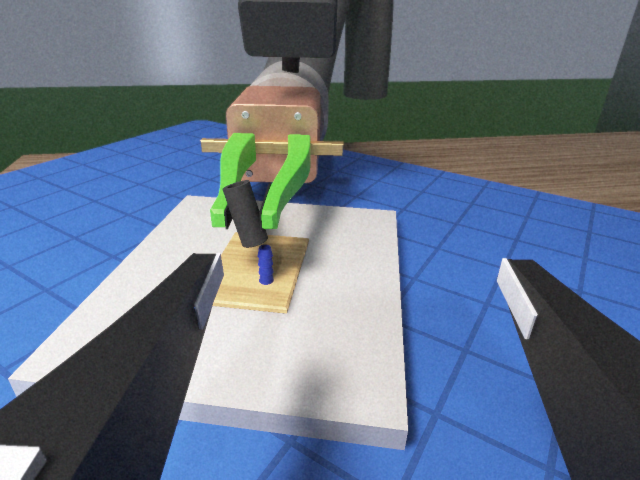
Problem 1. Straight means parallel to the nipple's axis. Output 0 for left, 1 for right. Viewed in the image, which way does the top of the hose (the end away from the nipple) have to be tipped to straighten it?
1

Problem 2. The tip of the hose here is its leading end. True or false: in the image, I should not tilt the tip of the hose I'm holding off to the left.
False

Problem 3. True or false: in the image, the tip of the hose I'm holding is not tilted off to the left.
True

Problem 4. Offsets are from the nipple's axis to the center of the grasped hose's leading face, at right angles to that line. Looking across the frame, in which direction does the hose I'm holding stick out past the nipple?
To the left.

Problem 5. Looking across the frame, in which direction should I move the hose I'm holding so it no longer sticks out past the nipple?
To the right.

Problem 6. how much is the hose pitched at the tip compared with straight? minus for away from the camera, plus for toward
+11°

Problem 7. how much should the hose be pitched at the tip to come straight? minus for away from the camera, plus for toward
-11°
